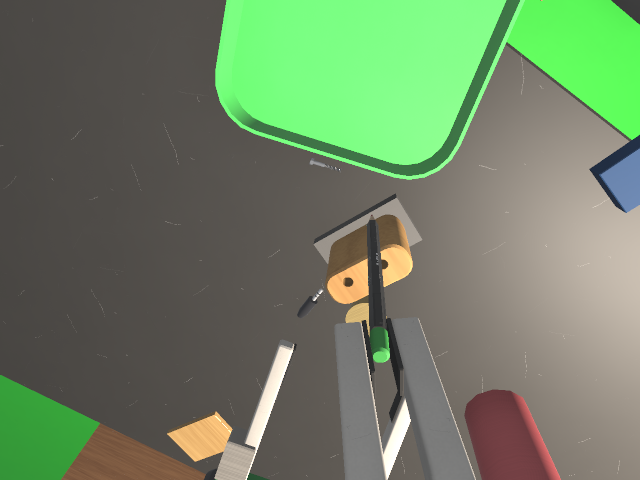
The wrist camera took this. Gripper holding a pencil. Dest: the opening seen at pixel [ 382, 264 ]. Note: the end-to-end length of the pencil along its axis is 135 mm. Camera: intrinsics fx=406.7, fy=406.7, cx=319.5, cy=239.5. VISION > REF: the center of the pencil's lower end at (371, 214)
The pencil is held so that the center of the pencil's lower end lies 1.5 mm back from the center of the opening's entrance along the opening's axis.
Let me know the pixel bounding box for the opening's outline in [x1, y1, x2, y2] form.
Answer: [376, 259, 387, 269]

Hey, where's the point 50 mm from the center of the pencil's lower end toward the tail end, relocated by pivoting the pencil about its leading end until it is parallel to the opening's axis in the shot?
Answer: (373, 249)

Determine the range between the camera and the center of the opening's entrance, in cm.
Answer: 28.6 cm

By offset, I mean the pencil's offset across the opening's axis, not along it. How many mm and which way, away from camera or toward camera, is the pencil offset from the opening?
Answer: 38.2 mm toward the camera.

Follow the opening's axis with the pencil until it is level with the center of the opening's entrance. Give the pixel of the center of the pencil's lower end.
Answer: (371, 214)

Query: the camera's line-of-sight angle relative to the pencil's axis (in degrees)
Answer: 22°

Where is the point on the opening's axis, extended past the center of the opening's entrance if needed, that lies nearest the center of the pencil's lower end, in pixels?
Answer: (382, 265)

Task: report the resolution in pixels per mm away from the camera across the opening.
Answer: 1.3

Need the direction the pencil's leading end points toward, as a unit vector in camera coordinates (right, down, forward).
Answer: [0.09, -0.43, 0.90]
